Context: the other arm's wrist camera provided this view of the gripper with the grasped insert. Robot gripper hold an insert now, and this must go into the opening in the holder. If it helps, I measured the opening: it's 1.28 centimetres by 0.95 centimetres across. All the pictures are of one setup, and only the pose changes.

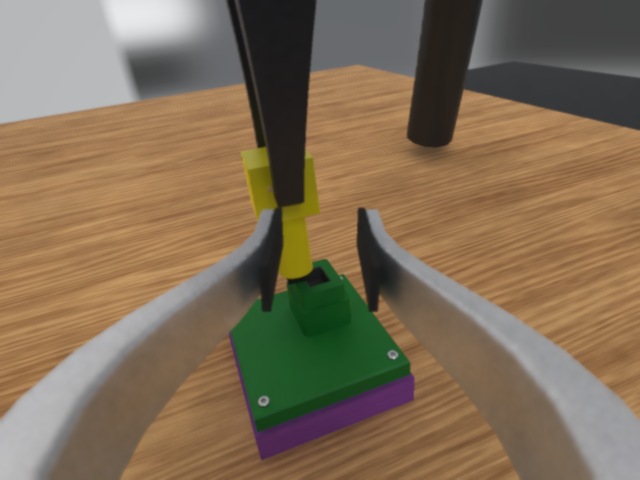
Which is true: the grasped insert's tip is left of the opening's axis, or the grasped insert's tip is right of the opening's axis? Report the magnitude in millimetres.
left, 9.2 mm
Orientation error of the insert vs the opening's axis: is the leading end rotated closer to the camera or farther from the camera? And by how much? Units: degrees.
closer, 4°
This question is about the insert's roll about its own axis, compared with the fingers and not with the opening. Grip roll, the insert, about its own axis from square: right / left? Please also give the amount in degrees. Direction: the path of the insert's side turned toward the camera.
0°
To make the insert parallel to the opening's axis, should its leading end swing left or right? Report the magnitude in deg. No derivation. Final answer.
left, 1°
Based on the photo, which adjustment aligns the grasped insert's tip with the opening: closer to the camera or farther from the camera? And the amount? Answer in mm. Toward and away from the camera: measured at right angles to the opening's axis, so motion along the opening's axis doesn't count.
farther, 1.5 mm

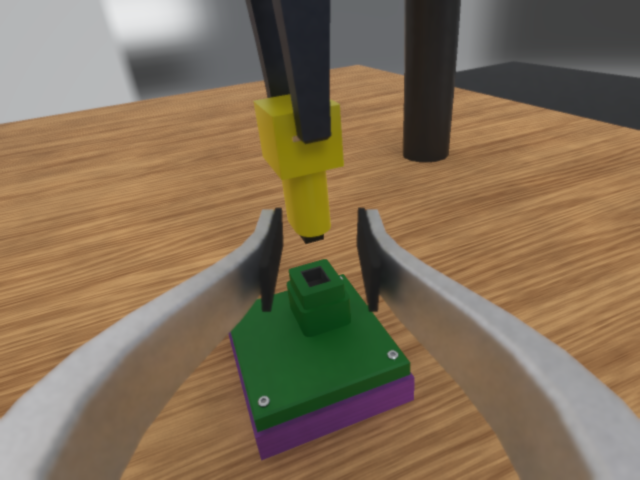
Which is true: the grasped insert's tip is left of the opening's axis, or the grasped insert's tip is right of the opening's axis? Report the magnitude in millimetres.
0.0 mm
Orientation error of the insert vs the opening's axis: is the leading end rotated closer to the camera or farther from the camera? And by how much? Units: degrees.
0°
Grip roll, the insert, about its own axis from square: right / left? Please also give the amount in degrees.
0°
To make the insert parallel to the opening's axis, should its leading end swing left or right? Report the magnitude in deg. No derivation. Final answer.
0°
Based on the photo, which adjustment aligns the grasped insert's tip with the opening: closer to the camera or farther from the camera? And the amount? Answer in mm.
0.0 mm

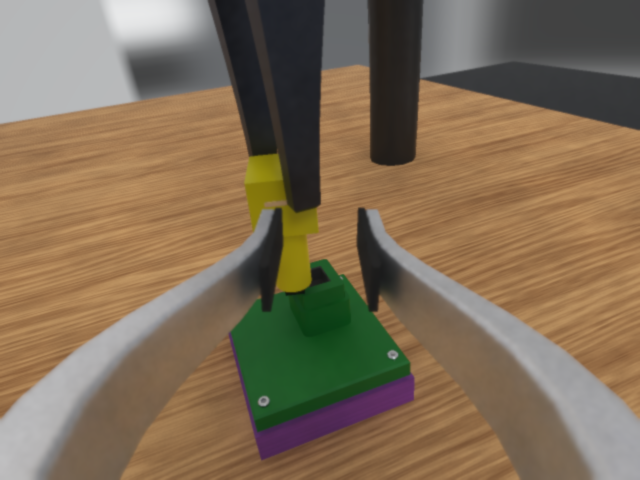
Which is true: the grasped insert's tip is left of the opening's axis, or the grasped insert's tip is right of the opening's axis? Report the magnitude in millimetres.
left, 10.0 mm
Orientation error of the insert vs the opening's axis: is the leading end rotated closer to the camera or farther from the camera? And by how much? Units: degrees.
closer, 1°
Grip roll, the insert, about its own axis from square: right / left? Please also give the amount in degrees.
left, 20°
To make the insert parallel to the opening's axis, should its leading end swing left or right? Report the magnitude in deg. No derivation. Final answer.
right, 1°
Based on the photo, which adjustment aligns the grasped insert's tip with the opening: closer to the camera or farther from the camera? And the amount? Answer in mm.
farther, 6.7 mm

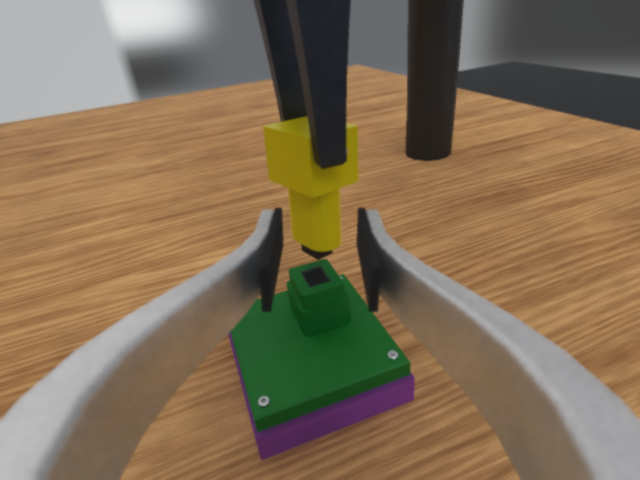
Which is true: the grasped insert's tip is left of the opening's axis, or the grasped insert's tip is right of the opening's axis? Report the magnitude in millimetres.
right, 2.2 mm
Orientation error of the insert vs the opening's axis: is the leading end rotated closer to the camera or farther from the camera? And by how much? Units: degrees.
closer, 3°
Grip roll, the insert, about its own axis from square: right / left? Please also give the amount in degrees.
right, 20°
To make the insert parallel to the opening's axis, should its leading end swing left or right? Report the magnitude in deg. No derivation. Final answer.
right, 3°
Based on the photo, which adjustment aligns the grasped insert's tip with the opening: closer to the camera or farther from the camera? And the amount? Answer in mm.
closer, 2.8 mm

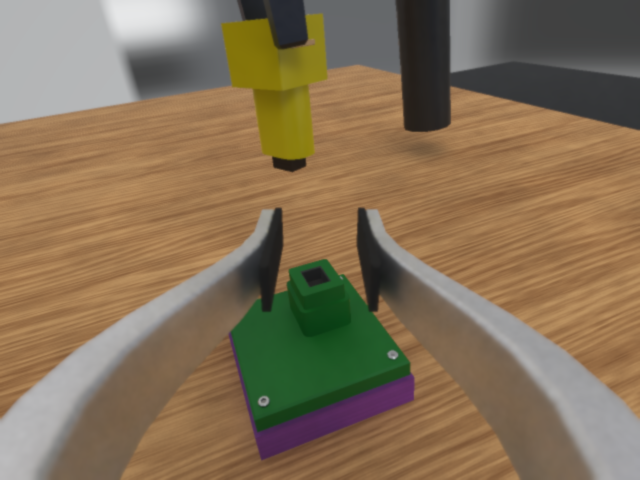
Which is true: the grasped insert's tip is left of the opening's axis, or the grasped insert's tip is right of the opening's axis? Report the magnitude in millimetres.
left, 5.1 mm
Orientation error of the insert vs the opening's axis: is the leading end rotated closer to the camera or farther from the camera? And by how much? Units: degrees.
closer, 2°
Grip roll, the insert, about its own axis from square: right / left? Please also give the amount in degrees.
right, 28°
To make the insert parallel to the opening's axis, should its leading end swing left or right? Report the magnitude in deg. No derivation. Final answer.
right, 1°
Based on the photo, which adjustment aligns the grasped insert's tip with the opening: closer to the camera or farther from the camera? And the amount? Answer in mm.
closer, 14.3 mm

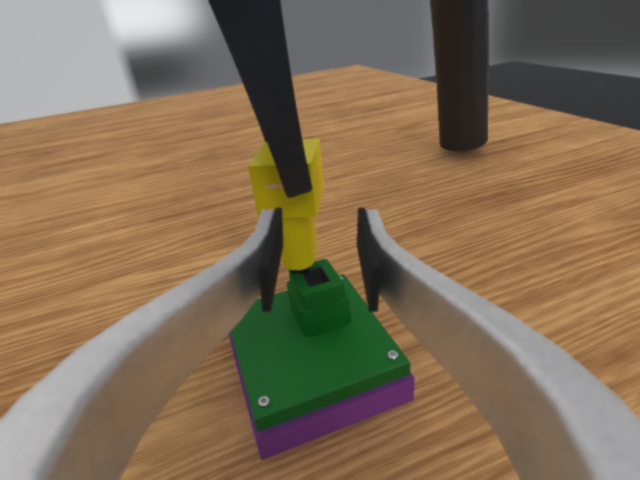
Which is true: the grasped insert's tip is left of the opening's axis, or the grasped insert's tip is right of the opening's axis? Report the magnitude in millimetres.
left, 5.7 mm
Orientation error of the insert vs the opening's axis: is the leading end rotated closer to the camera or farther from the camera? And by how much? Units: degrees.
0°
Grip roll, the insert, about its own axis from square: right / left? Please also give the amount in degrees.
left, 20°
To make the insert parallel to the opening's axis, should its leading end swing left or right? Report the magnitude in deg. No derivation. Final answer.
0°
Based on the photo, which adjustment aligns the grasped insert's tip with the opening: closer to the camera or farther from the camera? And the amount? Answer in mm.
closer, 8.2 mm

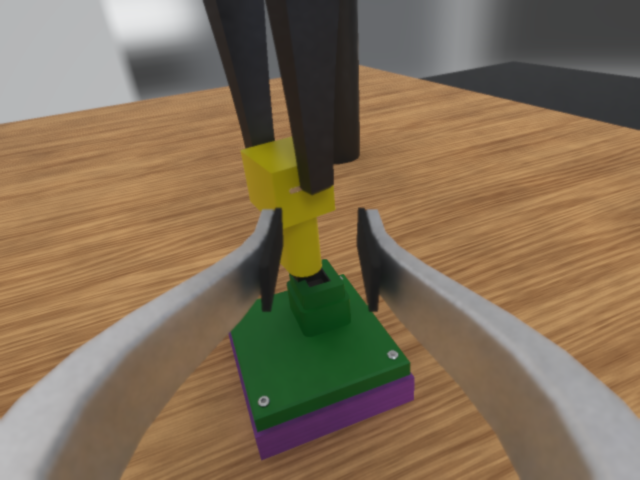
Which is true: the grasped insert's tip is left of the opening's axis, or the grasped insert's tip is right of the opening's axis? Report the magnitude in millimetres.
left, 6.6 mm
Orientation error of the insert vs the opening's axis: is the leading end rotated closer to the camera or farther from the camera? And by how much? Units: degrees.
farther, 2°
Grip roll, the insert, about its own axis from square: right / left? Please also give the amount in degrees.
left, 7°
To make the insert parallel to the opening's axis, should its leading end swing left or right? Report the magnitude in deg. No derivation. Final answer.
0°
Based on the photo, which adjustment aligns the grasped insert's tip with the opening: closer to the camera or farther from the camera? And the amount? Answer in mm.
farther, 2.4 mm

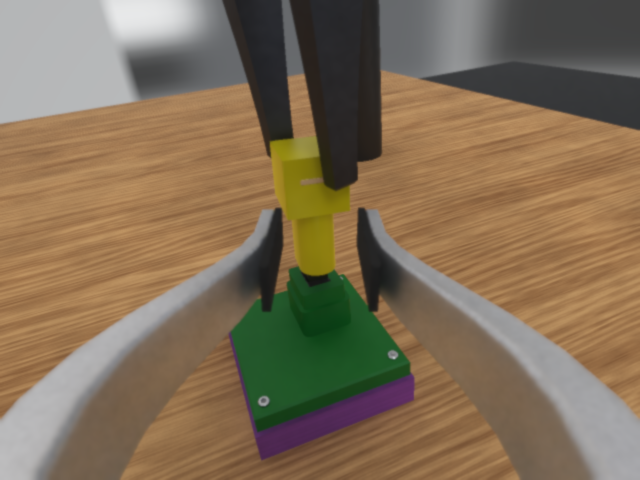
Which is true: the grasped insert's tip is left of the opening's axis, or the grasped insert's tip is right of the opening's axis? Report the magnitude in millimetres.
right, 0.2 mm
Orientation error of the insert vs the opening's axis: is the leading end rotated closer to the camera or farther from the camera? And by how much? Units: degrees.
closer, 3°
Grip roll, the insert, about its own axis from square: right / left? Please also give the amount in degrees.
left, 20°
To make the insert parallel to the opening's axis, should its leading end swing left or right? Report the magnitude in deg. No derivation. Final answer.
right, 3°
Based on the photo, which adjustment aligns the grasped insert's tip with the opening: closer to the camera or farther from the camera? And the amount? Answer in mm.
farther, 5.7 mm
